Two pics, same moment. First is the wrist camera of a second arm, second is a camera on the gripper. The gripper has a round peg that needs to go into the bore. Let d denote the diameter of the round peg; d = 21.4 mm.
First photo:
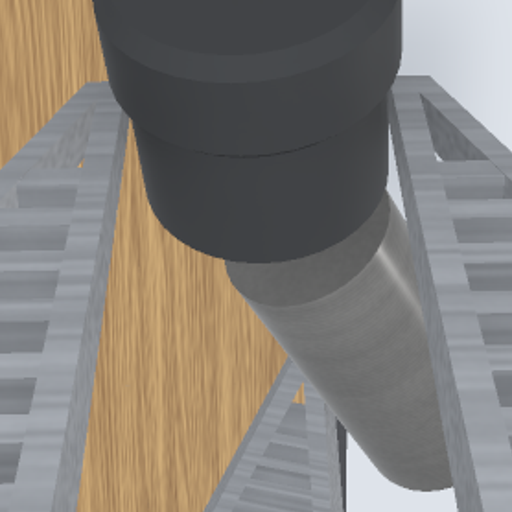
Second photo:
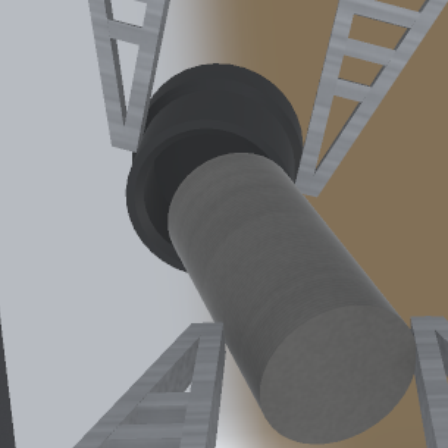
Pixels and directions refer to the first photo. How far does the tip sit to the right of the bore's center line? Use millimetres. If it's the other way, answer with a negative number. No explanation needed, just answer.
4
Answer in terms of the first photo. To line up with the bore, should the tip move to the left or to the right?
Left
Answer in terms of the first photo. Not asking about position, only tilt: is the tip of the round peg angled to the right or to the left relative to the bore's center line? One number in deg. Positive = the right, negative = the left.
-21.0
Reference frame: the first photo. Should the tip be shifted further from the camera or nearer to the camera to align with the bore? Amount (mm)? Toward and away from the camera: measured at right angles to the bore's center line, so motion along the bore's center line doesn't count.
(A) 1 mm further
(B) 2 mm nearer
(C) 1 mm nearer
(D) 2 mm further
D
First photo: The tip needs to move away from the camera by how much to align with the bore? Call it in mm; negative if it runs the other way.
2
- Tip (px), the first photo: [305, 229]
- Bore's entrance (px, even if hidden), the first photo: [265, 168]
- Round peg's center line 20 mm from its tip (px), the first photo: [368, 322]
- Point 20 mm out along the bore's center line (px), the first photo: [277, 278]
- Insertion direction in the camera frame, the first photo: [-0.09, -0.72, -0.68]
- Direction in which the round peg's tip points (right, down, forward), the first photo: [-0.44, -0.65, -0.62]
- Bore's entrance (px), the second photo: [210, 201]
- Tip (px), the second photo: [233, 215]
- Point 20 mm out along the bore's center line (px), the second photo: [200, 253]
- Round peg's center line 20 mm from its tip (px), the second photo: [274, 278]
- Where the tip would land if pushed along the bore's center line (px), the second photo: [236, 194]
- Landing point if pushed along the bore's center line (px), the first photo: [301, 180]
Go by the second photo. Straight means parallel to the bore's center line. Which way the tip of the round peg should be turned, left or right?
It should be turned to the right.
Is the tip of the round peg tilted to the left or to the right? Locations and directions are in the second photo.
The tip is tilted to the left.
